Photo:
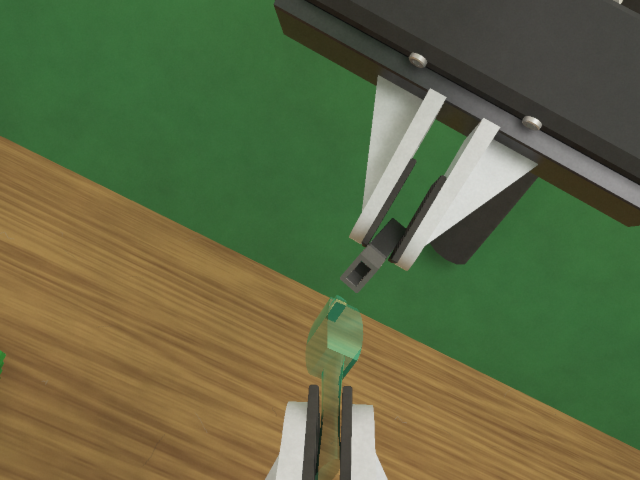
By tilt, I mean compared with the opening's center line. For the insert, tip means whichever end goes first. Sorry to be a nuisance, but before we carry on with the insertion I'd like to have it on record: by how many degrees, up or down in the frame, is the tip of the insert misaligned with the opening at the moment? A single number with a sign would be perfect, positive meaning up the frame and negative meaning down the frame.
+12.9°

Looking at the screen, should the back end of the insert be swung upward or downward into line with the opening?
upward

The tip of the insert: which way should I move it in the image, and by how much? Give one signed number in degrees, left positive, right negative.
-16.6°

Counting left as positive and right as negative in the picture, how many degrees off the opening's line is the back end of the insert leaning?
-16.6°

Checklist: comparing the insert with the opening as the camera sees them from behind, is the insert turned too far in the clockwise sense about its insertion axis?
No

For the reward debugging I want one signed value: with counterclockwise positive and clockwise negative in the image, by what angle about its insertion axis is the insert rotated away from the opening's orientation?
6.1°

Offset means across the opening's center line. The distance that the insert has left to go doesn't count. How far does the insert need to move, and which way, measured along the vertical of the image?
6 mm toward the top

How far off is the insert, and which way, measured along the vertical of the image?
6 mm toward the bottom

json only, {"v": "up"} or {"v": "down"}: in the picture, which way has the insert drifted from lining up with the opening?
{"v": "down"}

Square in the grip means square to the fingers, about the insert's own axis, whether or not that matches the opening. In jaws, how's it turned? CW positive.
+27.4°

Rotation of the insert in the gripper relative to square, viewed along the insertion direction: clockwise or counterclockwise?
Clockwise

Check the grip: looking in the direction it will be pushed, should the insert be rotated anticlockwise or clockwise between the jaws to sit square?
It should be rotated anticlockwise between the jaws.

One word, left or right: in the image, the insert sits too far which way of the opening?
left

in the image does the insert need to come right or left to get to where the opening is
right
